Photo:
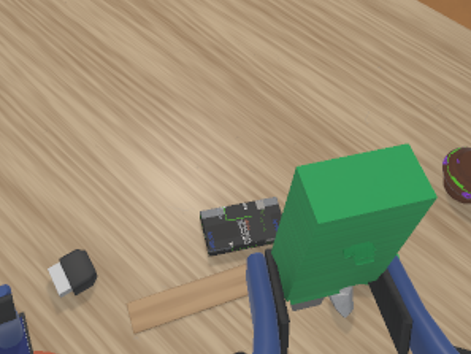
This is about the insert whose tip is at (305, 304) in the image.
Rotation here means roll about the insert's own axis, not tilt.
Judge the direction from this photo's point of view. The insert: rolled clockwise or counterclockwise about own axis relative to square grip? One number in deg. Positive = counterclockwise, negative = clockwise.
13

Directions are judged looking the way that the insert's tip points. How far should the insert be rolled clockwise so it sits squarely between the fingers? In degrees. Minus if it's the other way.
13

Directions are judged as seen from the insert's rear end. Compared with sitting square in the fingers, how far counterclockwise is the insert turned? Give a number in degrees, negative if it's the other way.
13
